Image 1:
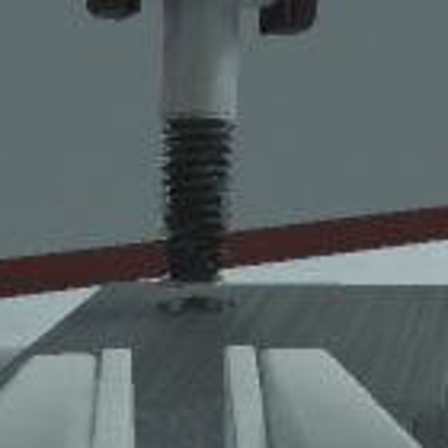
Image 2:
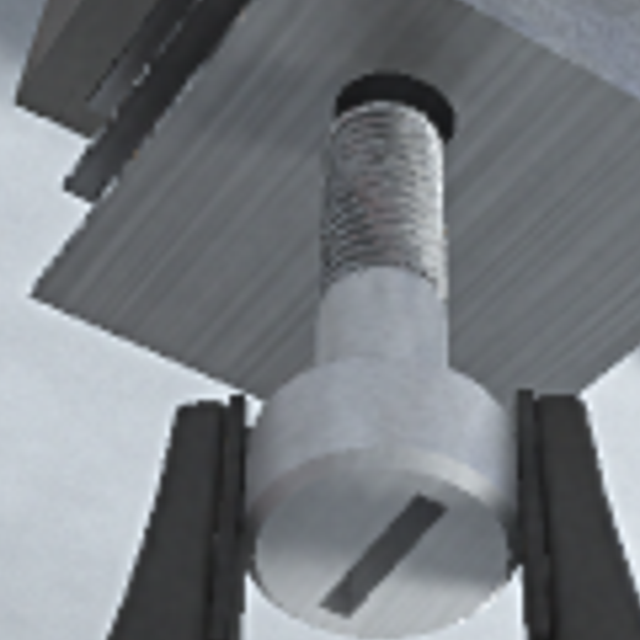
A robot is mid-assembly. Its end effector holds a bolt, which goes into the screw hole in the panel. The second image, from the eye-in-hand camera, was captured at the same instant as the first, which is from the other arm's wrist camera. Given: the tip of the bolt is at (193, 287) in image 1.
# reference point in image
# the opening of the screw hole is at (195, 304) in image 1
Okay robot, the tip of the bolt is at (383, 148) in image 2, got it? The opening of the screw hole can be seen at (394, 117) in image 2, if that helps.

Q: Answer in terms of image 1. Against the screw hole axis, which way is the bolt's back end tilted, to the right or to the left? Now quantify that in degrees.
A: right, 3°

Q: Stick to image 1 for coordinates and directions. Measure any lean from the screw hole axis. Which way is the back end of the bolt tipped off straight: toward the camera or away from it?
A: The back end is tipped away from the camera.

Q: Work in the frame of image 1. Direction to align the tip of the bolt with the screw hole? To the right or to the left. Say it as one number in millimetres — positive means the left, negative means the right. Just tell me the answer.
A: 0

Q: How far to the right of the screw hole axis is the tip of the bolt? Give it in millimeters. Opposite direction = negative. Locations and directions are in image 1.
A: 0
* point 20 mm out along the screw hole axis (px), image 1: (192, 176)
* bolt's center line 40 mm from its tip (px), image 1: (200, 23)
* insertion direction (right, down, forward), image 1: [0.03, 0.95, 0.30]
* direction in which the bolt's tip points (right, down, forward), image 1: [-0.03, 0.99, 0.10]
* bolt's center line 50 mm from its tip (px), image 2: (382, 509)
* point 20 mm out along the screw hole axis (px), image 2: (369, 268)
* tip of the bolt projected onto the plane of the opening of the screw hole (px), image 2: (387, 126)
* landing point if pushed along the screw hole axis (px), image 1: (193, 307)

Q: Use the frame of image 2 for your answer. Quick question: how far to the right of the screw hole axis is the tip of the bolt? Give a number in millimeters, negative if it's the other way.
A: -1

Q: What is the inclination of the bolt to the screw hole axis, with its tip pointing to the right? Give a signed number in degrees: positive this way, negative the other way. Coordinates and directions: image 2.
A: -6

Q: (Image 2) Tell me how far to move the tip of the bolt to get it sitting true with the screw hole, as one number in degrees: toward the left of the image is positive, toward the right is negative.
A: -6°
